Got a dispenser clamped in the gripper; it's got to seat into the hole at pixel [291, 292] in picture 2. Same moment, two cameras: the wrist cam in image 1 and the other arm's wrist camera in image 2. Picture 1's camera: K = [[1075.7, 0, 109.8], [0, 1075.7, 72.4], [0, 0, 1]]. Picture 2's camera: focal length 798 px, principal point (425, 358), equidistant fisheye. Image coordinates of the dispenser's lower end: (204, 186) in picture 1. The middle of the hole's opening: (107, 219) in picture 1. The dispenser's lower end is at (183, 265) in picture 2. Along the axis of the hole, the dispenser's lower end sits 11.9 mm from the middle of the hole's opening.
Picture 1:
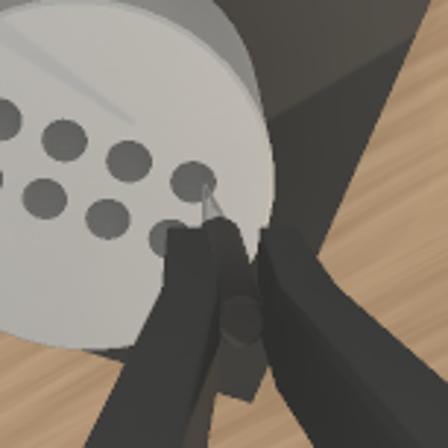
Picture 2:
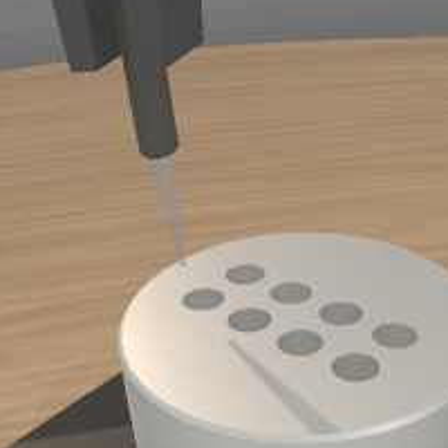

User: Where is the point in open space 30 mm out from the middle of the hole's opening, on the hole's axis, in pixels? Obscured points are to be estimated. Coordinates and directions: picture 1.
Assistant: (99, 282)
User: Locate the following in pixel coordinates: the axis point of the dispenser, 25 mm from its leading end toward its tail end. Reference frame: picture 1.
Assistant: (215, 226)
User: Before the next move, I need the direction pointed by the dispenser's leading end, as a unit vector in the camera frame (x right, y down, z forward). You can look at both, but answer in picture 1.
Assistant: [0.00, -0.22, 0.97]
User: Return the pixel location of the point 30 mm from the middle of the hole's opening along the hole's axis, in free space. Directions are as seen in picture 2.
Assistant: (289, 186)
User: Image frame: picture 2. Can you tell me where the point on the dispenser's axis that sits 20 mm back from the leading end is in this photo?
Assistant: (168, 194)
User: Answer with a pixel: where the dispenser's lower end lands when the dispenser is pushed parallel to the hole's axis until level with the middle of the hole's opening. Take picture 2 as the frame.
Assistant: (187, 306)
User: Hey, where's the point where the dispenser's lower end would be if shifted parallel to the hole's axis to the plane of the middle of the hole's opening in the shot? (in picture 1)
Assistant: (203, 164)
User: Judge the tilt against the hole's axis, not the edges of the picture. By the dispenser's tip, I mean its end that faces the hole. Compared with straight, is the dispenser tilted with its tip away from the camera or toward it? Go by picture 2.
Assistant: It's tilted with its tip away from the camera.
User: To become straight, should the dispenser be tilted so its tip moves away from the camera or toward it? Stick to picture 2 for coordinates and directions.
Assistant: It should be tilted so its tip moves toward the camera.
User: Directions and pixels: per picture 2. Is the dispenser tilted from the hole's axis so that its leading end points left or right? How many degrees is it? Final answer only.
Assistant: 6 deg right
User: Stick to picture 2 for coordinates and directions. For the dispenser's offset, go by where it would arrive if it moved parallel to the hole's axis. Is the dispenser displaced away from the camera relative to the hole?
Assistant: No
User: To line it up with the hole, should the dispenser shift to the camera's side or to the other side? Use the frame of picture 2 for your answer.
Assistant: the other side
